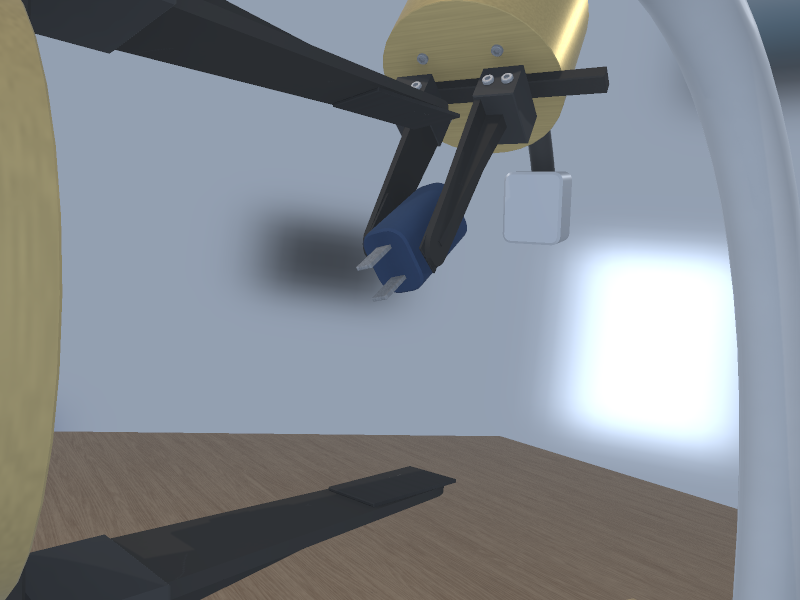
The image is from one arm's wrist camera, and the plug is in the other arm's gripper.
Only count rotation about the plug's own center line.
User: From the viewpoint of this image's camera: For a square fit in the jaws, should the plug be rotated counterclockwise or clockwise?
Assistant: Clockwise

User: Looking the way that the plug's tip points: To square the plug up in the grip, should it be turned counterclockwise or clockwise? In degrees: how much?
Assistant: Counterclockwise, 15°

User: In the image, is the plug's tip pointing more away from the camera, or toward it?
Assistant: Toward

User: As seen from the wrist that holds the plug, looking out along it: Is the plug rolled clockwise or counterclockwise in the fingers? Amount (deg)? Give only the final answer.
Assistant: Clockwise, 15°
